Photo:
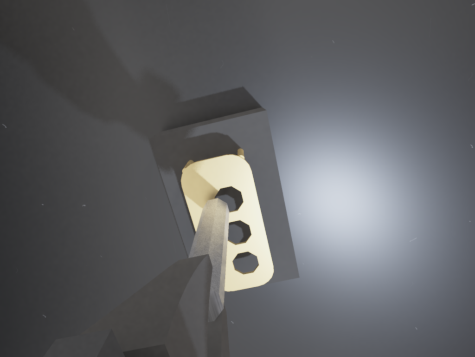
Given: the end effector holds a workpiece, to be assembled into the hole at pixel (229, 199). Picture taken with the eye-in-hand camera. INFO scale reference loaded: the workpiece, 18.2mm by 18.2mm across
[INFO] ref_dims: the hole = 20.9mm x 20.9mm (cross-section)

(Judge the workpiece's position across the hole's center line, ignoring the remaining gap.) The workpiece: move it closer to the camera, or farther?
Closer
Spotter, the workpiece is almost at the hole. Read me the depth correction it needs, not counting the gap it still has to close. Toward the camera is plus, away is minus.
+6 mm
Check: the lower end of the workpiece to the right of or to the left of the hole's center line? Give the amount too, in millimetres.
9 mm left
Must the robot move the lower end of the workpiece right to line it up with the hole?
yes
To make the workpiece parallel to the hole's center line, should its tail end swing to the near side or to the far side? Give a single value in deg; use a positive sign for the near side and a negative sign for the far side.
0
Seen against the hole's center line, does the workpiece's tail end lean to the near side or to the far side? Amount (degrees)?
0°
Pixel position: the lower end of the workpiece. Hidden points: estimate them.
[216, 210]
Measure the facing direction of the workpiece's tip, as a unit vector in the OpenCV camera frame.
[0.00, -0.30, 0.95]
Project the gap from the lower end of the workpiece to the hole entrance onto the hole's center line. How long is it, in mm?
10 mm
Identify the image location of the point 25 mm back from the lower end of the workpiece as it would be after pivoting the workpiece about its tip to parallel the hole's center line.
[213, 226]
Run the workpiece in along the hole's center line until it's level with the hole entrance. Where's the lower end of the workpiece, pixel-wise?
[216, 205]
